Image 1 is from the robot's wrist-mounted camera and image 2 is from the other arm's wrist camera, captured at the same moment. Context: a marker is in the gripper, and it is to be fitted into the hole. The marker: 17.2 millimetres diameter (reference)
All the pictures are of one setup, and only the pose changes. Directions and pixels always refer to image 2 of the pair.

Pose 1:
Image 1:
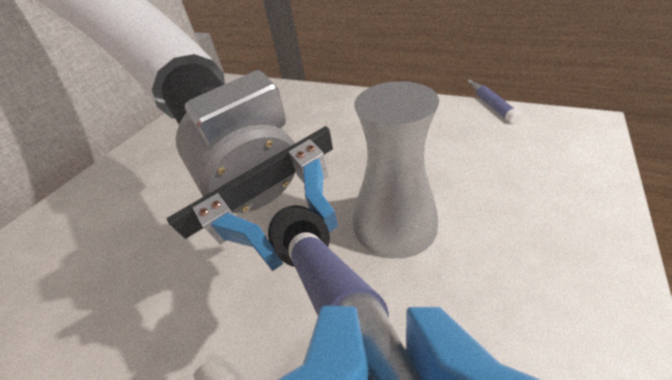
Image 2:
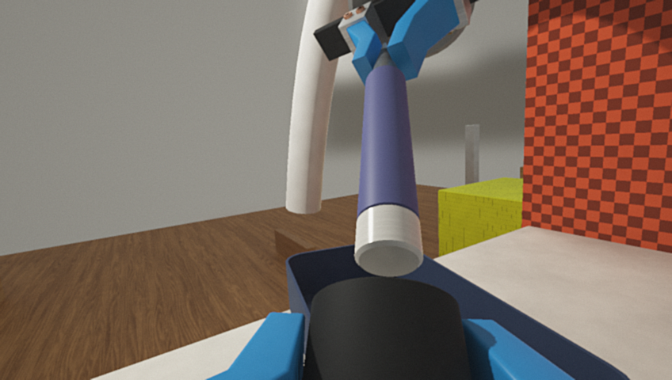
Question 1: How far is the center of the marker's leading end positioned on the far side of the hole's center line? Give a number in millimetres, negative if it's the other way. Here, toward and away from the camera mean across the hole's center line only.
+2.6
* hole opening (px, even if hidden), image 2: [383, 308]
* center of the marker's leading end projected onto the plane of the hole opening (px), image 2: [390, 313]
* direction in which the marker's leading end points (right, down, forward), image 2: [-0.09, 0.74, -0.67]

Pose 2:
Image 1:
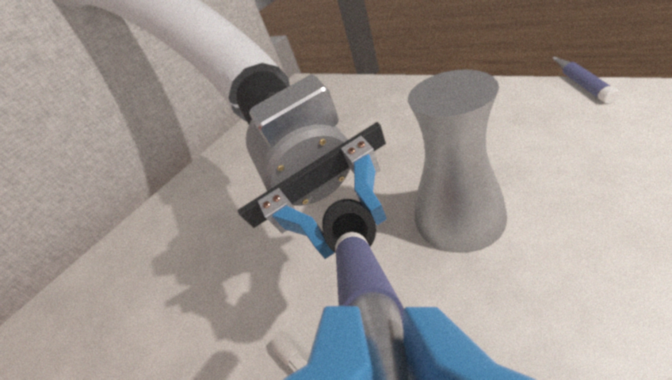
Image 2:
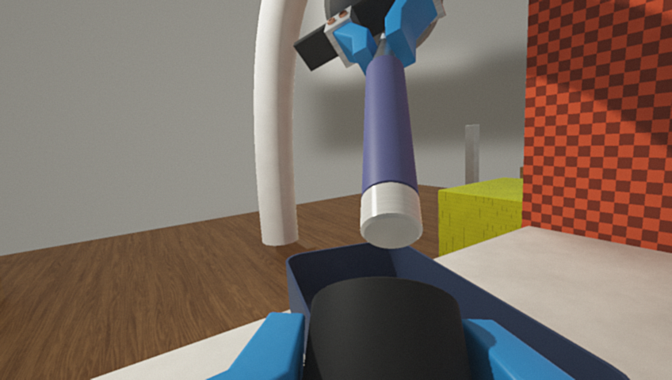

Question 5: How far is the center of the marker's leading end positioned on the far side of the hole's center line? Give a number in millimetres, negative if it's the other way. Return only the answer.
+5.1
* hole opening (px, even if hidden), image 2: [383, 308]
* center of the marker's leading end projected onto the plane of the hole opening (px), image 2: [394, 317]
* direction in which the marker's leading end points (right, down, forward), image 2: [-0.08, 0.75, -0.65]
